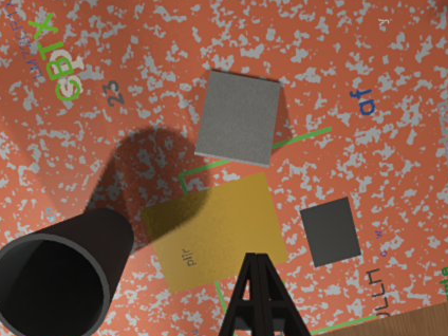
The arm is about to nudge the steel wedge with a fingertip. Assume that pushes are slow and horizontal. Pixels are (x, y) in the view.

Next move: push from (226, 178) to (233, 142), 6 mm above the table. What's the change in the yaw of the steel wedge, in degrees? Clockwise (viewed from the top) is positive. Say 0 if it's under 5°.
0
